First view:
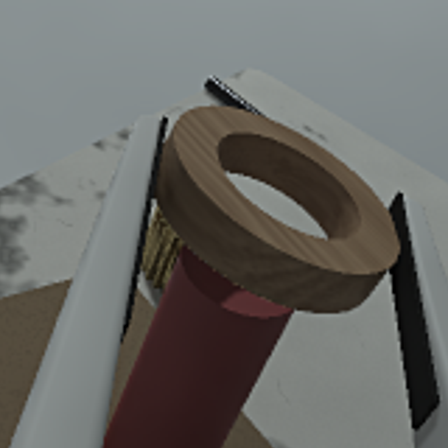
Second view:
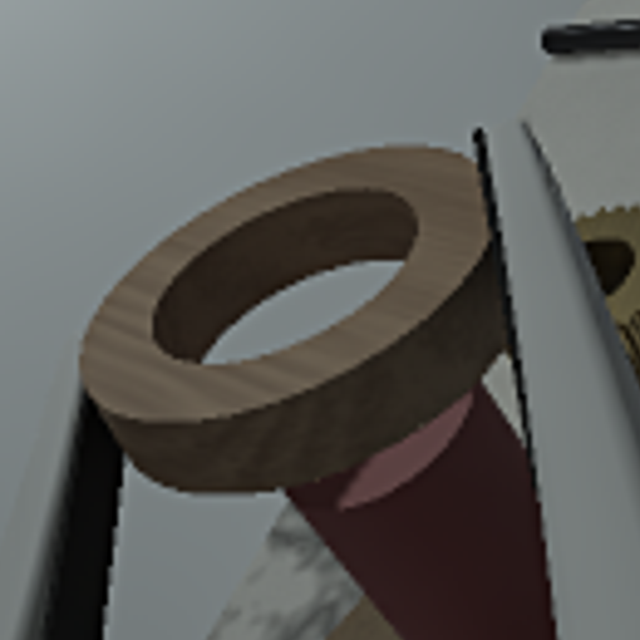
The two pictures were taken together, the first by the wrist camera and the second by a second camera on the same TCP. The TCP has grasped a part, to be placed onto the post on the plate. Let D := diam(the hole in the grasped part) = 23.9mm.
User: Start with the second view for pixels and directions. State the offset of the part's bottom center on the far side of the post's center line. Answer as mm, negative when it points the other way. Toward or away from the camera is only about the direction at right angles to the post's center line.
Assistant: +0.3
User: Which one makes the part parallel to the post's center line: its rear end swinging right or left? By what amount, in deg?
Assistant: 8.4 deg left
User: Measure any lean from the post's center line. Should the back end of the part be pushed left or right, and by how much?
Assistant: Left, 8.4°
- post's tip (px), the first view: (242, 270)
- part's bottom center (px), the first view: (265, 223)
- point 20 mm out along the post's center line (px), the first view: (290, 167)
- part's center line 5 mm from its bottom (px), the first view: (281, 198)
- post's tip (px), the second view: (372, 422)
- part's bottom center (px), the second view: (319, 344)
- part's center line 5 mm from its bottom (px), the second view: (296, 298)
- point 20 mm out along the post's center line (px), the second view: (250, 256)
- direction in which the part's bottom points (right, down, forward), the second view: [0.40, 0.79, 0.47]
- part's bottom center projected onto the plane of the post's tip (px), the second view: (373, 418)
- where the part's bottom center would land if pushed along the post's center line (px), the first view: (243, 269)
